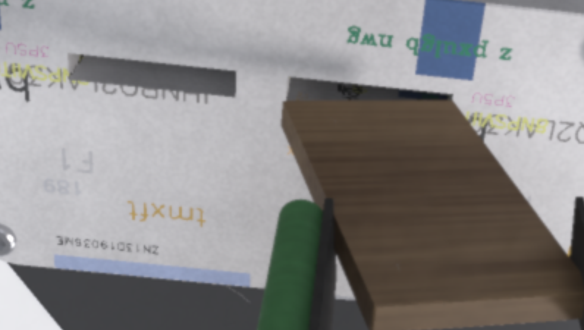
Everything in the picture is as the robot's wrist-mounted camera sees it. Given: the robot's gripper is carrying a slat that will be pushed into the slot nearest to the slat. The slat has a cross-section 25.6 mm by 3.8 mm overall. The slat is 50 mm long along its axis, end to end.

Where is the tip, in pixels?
(368, 111)
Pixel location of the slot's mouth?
(369, 98)
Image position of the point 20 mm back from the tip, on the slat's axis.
(407, 179)
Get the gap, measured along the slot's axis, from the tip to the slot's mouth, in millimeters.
14.3
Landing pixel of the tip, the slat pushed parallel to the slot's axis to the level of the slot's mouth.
(370, 72)
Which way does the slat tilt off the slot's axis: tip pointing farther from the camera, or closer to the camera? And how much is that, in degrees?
1° closer
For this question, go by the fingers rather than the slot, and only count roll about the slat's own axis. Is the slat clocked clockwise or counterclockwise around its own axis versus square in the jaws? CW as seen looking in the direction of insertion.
clockwise
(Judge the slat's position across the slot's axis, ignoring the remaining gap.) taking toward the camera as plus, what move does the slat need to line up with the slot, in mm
-4.4 mm
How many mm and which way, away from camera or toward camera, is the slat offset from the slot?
4.4 mm toward the camera.
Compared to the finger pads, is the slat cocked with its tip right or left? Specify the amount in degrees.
16° left
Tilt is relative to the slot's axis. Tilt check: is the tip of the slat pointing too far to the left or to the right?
left
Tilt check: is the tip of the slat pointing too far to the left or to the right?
left
